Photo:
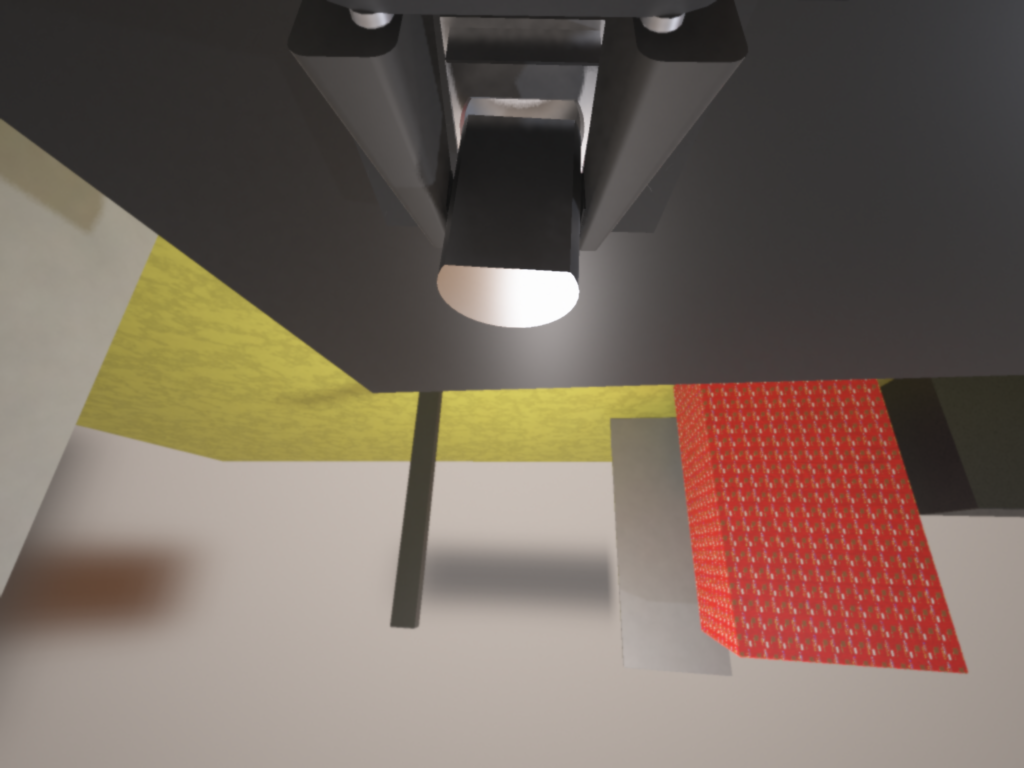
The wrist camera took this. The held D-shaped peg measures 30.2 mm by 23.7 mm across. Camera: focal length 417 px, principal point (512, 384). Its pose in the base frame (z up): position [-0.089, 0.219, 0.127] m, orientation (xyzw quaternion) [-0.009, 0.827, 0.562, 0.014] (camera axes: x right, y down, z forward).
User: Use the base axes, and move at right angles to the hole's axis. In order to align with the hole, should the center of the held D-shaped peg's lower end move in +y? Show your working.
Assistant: Move right ≈ 0.1 mm, along [-1.00, 0.01, 0.00]
Move away from the camera ≈ 1.8 mm, along [0.01, 1.00, 0.00]
y: 0.1 × 0.01 + 1.8 × 1.0 = 1.8 mm
Final answer: Yes
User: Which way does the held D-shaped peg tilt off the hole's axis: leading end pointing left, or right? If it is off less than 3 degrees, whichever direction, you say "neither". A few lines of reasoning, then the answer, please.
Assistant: Leading end at (520, 149)
30 mm back along its center line: (511, 247)
If it were straight, that would be at (517, 246)
The difference has a component of 5.5 px left
At about 4.45 px/mm, that's 5.5 / 4.45 = 1.2 mm
Its back end leans asin(1.2 / 30) = 2° that way, so its leading end points right
Final answer: neither
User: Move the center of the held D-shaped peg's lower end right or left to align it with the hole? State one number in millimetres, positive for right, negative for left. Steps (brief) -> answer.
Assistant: Leading end at (520, 149), hole at (521, 135)
Gap along the axis ≈ 7.4 mm
Pushed straight in, it lands at (521, 129)
Its miss has a component of 0.6 px left
Scale that way ≈ 3.86 px/mm
Offset = 0.6 / 3.86 = 0.2 mm
Final answer: 0.2
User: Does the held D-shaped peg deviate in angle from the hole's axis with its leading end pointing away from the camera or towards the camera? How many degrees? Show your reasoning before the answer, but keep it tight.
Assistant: If it were straight, the held D-shaped peg would be seen about 39° from end-on
It's seen about 40° from end-on
Its back end leans 40 - 39 = 1° away from the camera, so its leading end points towards the camera
Final answer: Towards, 1 degree
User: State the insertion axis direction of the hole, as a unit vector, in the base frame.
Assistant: [0.00, 0.00, -1.00]
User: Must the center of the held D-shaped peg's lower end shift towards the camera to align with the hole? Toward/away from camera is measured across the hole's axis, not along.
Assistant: No
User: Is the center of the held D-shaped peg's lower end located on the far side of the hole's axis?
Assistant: No
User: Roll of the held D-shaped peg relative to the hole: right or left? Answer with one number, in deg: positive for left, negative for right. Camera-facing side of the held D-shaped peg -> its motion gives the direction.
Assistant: 0
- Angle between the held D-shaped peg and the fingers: 91 degrees
